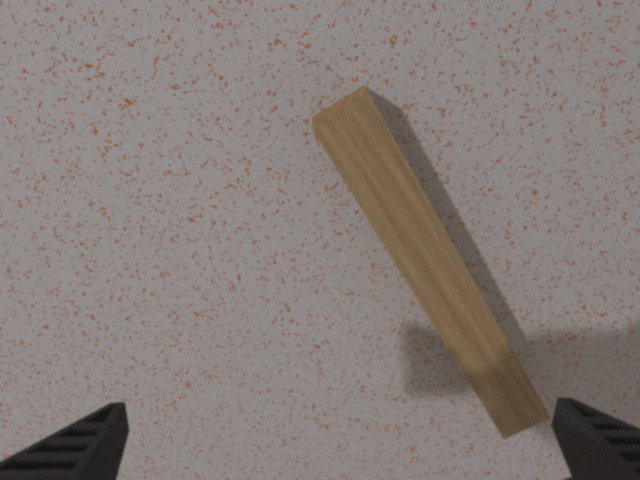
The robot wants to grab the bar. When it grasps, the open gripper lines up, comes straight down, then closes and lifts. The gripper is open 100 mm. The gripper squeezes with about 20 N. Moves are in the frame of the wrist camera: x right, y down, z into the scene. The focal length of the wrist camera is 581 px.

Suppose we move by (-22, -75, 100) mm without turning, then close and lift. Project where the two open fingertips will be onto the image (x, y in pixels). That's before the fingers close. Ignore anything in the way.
(154, 154) and (401, 155)

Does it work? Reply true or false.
false
